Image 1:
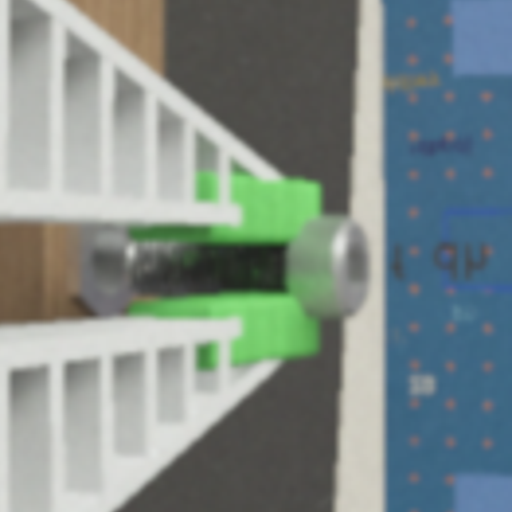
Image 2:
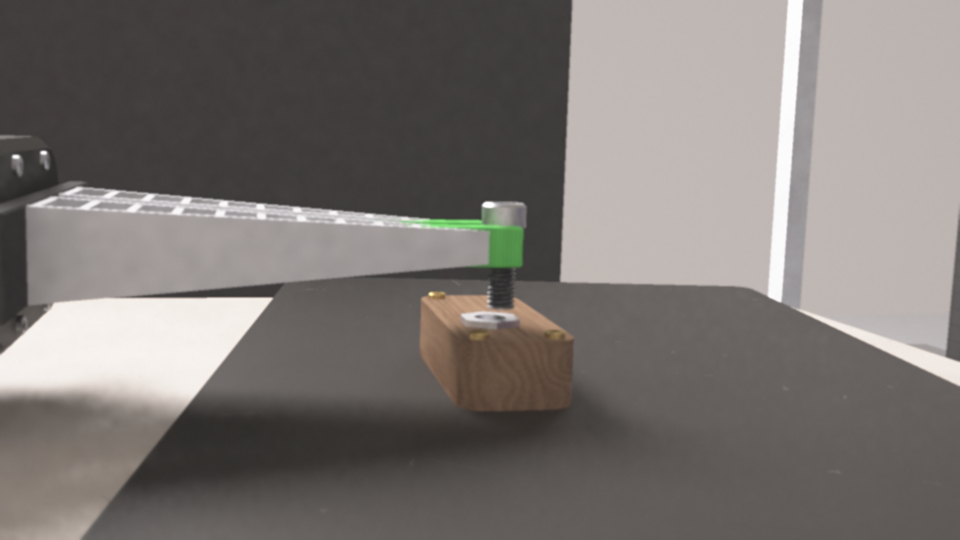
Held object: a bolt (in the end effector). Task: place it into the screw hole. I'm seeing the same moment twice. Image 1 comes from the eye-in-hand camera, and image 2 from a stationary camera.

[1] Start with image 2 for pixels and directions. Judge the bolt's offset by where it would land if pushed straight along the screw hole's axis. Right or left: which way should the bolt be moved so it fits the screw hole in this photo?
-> left

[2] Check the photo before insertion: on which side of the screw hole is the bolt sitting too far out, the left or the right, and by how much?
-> The right, 2.9 mm
